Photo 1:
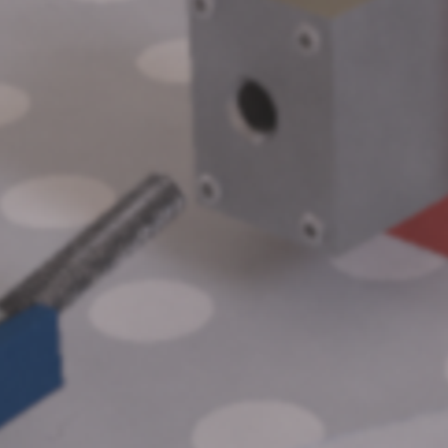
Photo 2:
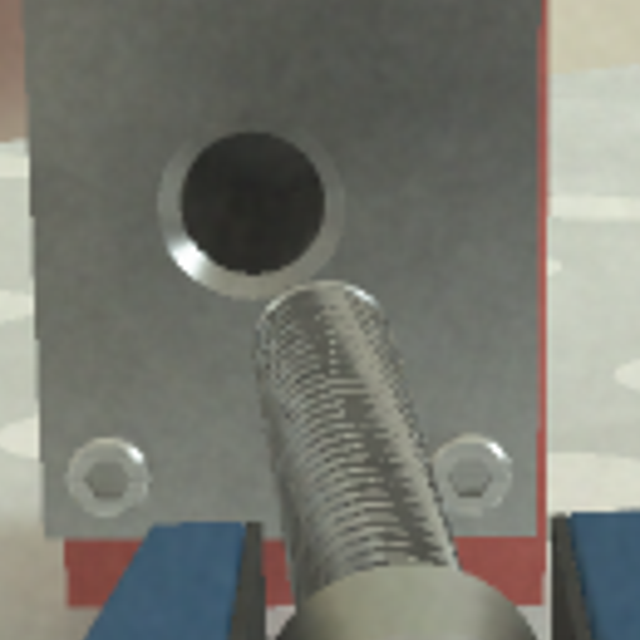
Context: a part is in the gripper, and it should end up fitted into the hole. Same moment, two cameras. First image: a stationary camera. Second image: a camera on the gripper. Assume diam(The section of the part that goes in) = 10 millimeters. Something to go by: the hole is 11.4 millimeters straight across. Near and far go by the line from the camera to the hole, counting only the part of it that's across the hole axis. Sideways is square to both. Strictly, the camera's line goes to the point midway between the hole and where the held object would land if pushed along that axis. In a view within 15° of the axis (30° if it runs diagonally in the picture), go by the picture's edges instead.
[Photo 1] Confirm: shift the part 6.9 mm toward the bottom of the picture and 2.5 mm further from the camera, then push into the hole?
No. That move goes the wrong way. Tilt the part's tail end 10° toward the top of the picture, pivoting on its leading end. Shift the part 6.9 mm toward the top of the picture and 2.5 mm further from the camera. Then push it straight in.
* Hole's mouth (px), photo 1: (251, 110)
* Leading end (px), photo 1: (168, 191)
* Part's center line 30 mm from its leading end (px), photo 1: (74, 270)
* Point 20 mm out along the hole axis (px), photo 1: (185, 144)
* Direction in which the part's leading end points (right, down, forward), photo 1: [0.56, -0.47, 0.69]
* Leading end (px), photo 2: (321, 344)
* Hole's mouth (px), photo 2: (251, 207)
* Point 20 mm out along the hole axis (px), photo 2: (240, 254)
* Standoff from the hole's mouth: 31.6 mm
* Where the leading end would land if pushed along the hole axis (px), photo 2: (329, 258)
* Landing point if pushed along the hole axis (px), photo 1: (274, 136)
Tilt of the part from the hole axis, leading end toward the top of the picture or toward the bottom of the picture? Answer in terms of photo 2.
Up
